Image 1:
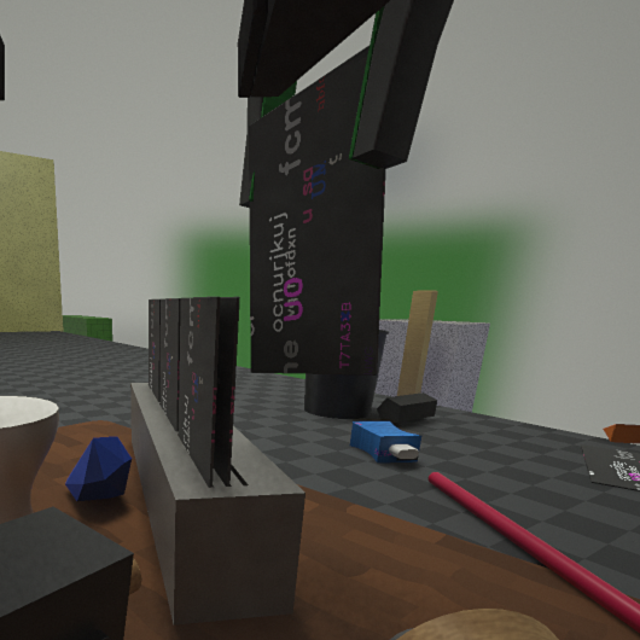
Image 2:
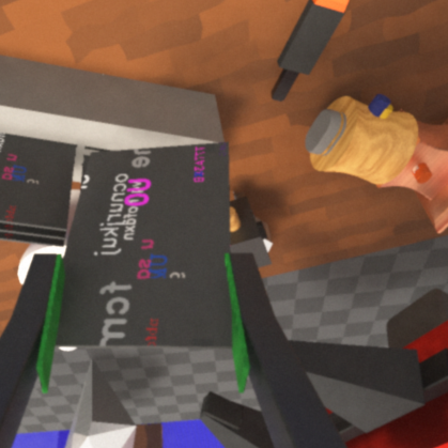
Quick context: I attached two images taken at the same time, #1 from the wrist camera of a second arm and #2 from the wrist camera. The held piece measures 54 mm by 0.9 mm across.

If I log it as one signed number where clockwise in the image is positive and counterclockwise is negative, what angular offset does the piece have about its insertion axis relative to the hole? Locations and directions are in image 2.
-22°
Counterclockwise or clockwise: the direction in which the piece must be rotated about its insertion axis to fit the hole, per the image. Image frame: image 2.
clockwise
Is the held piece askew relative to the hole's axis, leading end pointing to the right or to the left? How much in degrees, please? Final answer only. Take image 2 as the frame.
Right, 7°
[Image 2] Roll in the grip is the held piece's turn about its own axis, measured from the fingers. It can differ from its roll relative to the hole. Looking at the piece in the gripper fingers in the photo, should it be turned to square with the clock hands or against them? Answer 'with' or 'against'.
with
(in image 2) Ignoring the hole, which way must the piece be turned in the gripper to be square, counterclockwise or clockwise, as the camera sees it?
It must be turned clockwise in the gripper.
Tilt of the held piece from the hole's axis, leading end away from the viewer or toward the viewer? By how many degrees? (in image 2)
0°
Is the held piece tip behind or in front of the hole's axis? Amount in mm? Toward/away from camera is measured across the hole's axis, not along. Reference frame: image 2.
In front, 27 mm
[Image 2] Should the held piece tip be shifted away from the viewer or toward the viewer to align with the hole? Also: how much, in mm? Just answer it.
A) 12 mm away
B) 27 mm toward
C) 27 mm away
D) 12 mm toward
C
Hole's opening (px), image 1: (221, 455)
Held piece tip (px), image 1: (304, 373)
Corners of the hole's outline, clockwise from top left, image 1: (202, 433), (207, 433), (248, 484), (242, 485)
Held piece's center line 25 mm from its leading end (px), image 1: (305, 296)
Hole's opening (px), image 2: (143, 156)
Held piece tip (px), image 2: (158, 147)
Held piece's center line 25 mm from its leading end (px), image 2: (152, 192)
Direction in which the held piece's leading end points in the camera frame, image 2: [0.10, -0.74, 0.66]
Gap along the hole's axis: 28 mm
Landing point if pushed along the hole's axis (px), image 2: (155, 106)
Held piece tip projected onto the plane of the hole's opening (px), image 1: (297, 451)
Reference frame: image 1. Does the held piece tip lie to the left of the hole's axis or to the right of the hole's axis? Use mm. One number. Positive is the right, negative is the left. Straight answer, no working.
26
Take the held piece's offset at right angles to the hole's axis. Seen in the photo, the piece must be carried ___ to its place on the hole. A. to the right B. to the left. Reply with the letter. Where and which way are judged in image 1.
B
